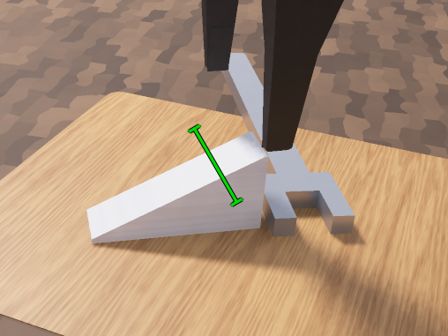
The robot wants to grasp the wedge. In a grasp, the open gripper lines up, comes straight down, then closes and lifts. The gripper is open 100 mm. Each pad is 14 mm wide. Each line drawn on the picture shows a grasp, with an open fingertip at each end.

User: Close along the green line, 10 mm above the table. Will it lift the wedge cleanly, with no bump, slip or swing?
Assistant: No
